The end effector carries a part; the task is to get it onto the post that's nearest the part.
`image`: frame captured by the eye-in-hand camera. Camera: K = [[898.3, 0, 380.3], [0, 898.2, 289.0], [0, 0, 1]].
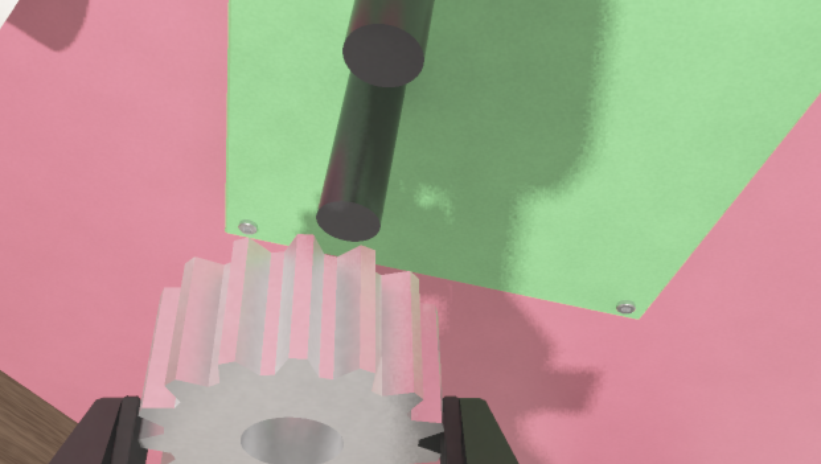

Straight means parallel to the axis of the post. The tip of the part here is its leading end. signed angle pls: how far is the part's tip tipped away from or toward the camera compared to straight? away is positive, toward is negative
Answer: +7°
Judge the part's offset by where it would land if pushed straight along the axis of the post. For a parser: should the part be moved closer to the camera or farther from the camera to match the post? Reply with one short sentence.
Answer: It should be moved closer to the camera.
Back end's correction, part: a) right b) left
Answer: b
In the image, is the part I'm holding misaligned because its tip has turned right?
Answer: No
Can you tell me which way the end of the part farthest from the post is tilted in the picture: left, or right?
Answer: Right
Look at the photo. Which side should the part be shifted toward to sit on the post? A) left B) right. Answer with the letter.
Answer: B
